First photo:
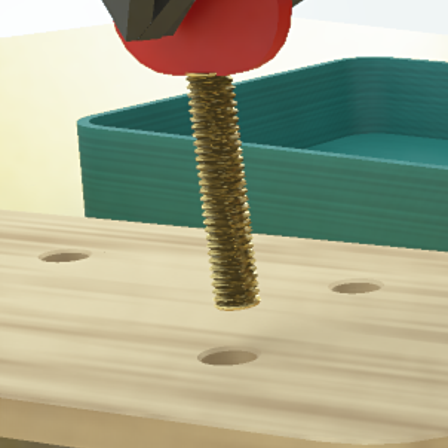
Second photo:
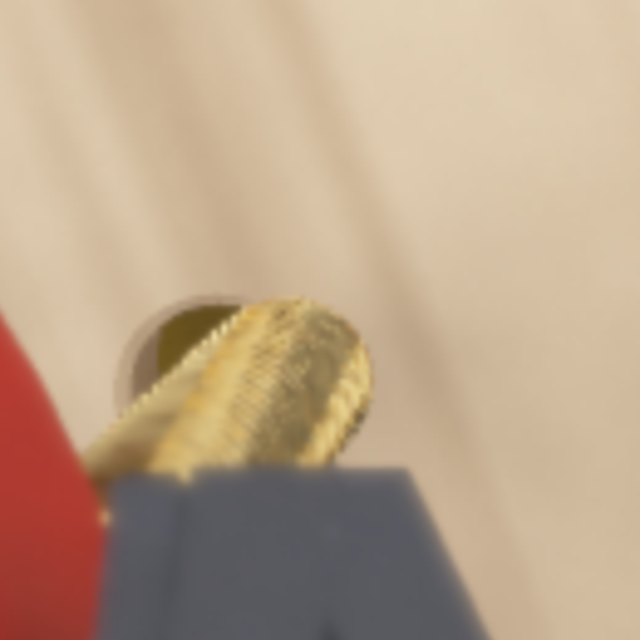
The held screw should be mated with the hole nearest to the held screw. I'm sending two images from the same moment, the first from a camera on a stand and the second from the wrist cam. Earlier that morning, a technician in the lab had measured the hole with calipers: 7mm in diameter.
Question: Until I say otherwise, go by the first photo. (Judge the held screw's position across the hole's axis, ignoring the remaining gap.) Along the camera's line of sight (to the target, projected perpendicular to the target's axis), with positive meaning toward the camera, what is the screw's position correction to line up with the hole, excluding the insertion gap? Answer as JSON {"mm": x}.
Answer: {"mm": 4}

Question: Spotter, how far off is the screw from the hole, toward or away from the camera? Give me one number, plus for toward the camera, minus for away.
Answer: -4 mm

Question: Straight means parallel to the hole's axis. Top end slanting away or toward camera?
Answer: away

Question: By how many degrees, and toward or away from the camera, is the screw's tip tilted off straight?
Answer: 2 degrees, toward the camera.

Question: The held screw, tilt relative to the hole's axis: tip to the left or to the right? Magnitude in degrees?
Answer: Right, 3°

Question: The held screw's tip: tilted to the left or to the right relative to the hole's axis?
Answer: Right
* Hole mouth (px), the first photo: (229, 355)
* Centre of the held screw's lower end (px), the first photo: (237, 304)
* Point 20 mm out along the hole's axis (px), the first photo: (218, 199)
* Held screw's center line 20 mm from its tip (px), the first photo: (218, 149)
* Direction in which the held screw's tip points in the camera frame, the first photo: [0.06, 0.96, 0.28]
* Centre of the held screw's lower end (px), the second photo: (292, 376)
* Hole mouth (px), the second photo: (221, 399)
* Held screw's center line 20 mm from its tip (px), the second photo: (158, 520)
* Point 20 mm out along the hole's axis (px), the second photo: (99, 573)
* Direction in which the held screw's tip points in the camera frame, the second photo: [0.05, -0.21, 0.98]
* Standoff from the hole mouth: 5 mm
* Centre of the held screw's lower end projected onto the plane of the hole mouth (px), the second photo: (316, 338)
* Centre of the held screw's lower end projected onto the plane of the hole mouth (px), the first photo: (240, 345)

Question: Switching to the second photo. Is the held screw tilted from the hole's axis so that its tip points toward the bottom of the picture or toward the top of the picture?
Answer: Down

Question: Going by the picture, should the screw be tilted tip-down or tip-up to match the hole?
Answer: tip-up
